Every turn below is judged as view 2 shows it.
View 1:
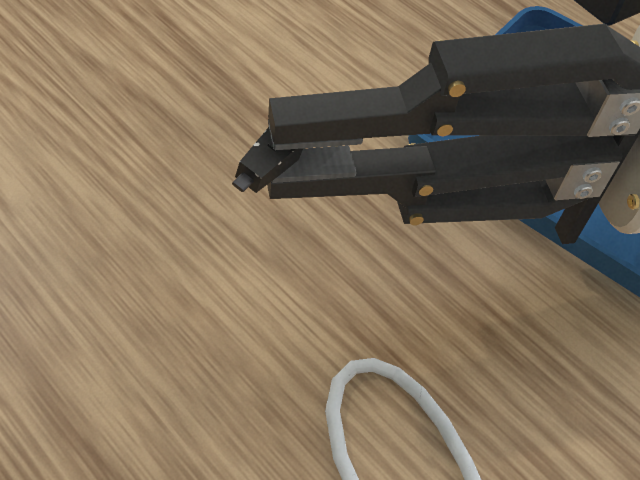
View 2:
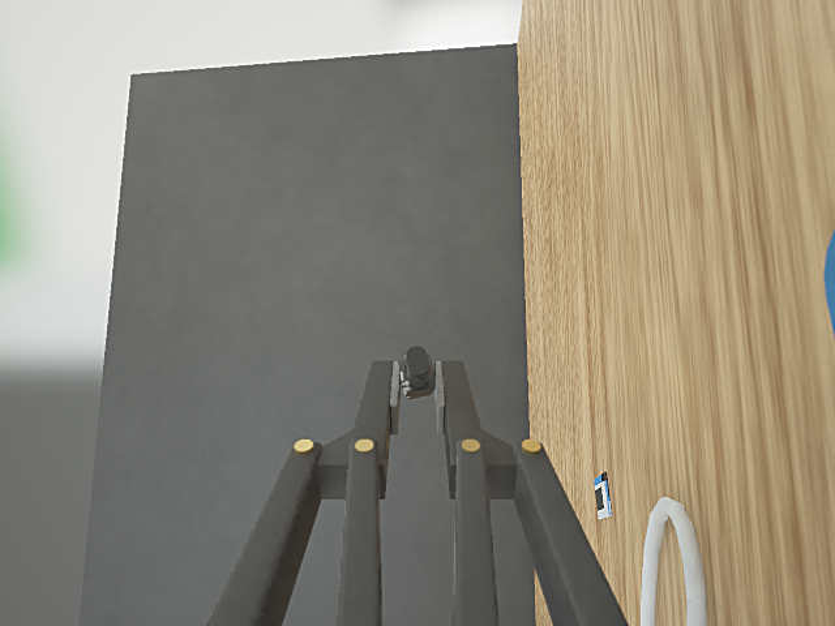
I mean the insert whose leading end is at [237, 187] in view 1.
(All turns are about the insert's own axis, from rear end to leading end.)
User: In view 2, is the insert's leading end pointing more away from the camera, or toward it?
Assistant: away
